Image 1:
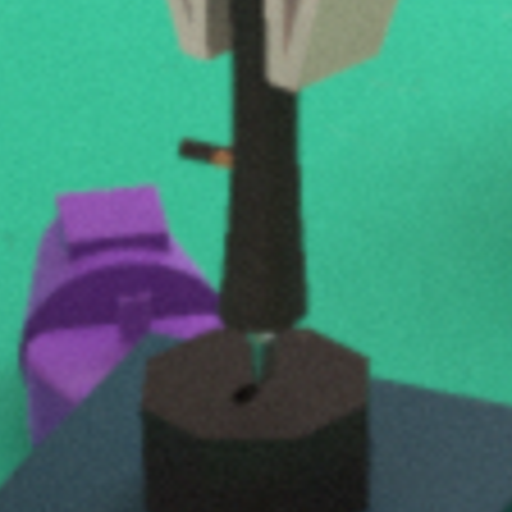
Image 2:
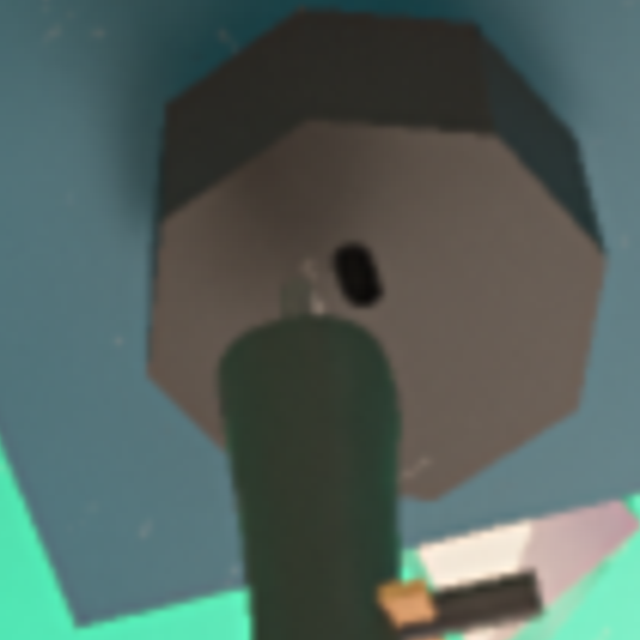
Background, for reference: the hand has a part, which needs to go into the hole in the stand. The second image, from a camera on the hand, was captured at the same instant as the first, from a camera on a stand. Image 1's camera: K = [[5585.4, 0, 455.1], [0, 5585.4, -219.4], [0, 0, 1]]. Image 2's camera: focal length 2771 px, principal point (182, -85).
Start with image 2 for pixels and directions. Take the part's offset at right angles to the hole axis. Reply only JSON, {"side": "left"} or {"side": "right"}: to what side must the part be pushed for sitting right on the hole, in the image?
{"side": "right"}

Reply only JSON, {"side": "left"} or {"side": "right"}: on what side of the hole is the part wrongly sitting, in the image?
{"side": "left"}

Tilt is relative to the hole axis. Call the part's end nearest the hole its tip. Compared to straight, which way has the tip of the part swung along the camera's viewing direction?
Toward the camera

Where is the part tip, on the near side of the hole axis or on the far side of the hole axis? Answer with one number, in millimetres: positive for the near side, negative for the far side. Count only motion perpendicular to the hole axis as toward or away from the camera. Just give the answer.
+1

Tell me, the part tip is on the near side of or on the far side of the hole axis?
near side
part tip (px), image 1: (262, 377)
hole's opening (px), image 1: (245, 394)
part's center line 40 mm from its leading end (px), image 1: (266, 67)
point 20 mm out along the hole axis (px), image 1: (239, 247)
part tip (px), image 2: (301, 302)
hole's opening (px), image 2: (357, 275)
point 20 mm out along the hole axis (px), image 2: (376, 475)
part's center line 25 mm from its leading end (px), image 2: (324, 601)
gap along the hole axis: 4 mm
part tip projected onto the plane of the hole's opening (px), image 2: (299, 266)
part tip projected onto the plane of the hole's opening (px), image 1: (263, 405)

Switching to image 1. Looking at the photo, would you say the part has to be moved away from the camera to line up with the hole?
Yes

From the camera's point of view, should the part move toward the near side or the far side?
Toward the far side.

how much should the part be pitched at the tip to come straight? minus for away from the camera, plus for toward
-4°

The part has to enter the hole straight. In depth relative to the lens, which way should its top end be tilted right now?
Toward the lens

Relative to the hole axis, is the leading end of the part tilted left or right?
left
